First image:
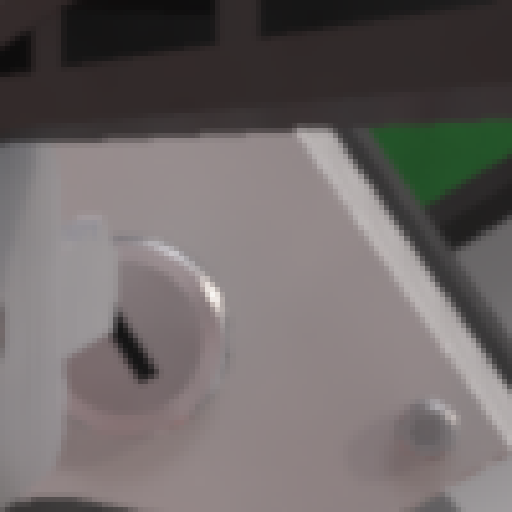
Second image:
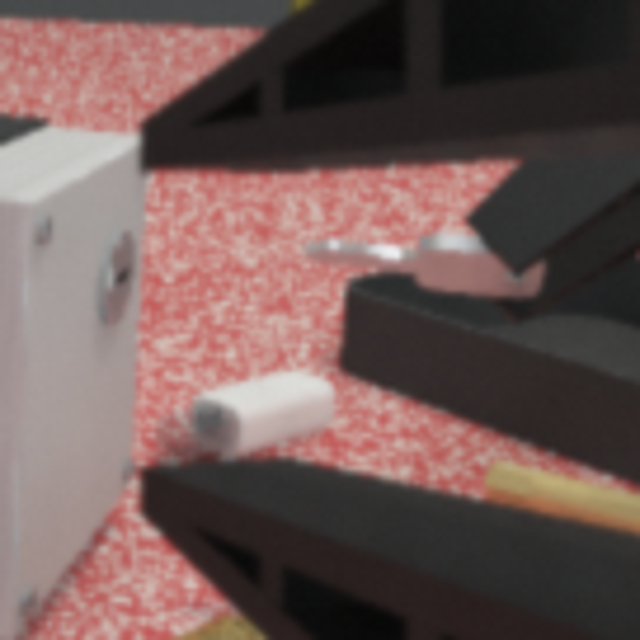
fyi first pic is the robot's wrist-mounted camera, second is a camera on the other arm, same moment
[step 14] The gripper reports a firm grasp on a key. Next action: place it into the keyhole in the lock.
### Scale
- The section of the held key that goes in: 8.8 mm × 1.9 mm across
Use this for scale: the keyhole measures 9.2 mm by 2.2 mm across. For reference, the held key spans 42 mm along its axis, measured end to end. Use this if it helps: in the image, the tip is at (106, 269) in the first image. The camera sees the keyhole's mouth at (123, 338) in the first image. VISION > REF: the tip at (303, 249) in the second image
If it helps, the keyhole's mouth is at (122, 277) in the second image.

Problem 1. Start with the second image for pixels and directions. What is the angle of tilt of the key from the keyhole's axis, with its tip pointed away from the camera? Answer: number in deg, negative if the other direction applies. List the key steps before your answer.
If it were straight, the key would be seen about 82° from end-on
It's seen about 85° from end-on
Its tail end leans 85 - 82 = 3° farther from the camera, so its tip points closer to the camera
Final answer: -3
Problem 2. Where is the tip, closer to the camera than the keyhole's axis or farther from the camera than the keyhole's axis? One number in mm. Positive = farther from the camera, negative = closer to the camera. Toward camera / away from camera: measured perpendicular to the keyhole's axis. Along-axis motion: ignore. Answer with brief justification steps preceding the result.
The second image: tip at (303, 249), keyhole at (122, 277)
The first image: tip at (106, 269), keyhole at (123, 338)
Let g be the gap along the axis, d the offset away from the second image's camera, and s the offset downward in the second image
s ≈ -9.1 mm
In the second image it looks 32.8 mm out along the axis: 0.97 g + 0.24 d = 32.8
In the first image it looks -5.4 mm across the axis (down is positive): 1.0 d - 0.06 s = -5.4
Solving: g = 35.3 mm, d = -5.9 mm
Final answer: -5.9
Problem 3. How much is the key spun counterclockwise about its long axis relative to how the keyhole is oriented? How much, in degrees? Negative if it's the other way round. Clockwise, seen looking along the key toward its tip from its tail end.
-33
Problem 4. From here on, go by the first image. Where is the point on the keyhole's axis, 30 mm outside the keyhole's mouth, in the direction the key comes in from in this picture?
(41, 371)
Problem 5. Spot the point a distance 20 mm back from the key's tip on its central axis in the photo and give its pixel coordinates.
(45, 297)
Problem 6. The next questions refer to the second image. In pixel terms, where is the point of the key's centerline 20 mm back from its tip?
(413, 259)
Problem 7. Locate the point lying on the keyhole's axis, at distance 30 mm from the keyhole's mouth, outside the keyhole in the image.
(274, 294)
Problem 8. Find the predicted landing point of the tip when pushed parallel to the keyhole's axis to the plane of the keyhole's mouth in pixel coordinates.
(119, 229)
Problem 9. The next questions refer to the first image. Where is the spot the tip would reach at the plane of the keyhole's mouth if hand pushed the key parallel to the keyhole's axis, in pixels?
(193, 247)
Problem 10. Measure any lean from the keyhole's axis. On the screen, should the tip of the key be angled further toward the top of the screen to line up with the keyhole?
No
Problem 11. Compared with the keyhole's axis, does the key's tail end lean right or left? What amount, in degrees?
1° right
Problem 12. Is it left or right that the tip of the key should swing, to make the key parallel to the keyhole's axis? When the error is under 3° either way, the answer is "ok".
ok
